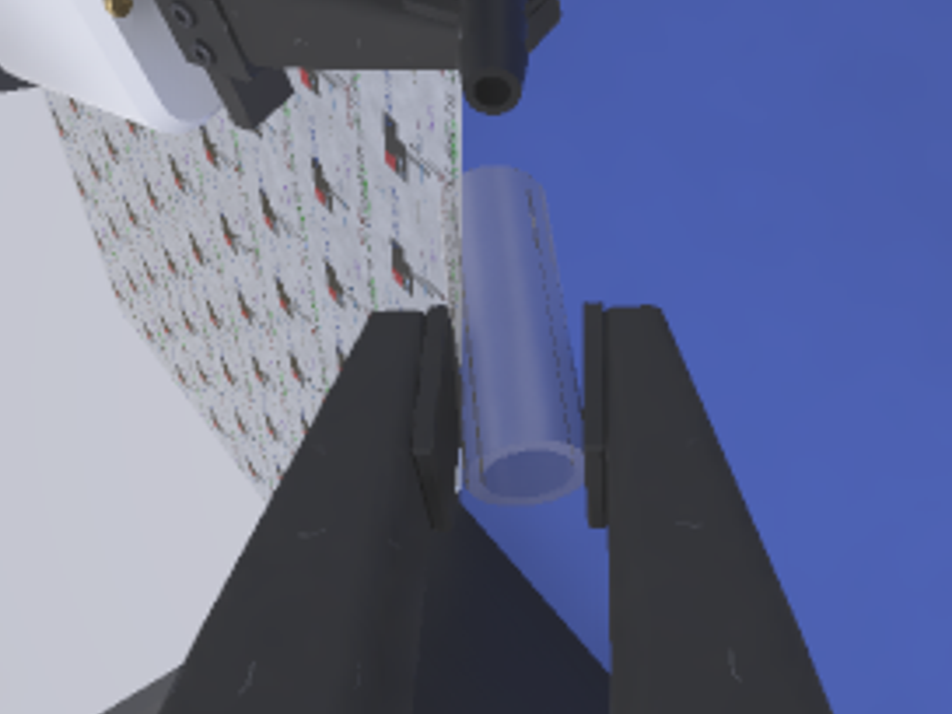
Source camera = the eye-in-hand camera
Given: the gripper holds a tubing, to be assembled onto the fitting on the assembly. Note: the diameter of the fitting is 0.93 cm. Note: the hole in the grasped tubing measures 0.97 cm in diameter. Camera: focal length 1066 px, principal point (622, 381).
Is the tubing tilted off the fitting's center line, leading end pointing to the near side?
yes
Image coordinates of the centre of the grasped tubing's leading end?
(492, 203)
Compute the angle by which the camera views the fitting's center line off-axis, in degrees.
36.9°
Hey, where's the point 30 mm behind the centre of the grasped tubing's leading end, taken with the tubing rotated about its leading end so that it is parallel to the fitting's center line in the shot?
(492, 397)
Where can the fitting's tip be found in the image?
(492, 91)
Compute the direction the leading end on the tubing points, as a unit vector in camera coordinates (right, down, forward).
[-0.16, -0.81, 0.56]
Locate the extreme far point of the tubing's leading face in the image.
(492, 240)
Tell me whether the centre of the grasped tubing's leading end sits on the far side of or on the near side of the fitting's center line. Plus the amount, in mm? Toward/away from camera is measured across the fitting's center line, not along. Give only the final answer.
far side, 7.9 mm
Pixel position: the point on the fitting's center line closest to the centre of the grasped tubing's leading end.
(492, 153)
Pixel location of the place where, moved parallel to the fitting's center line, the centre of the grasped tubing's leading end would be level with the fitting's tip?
(492, 142)
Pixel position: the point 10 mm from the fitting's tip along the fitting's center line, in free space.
(492, 144)
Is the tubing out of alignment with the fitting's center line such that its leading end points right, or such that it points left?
left
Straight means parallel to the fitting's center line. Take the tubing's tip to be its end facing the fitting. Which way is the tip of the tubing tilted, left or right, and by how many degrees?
Left, 5.4 degrees
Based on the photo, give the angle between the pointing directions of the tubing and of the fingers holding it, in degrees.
9.2°
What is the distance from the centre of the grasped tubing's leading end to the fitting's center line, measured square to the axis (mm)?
7.9 mm
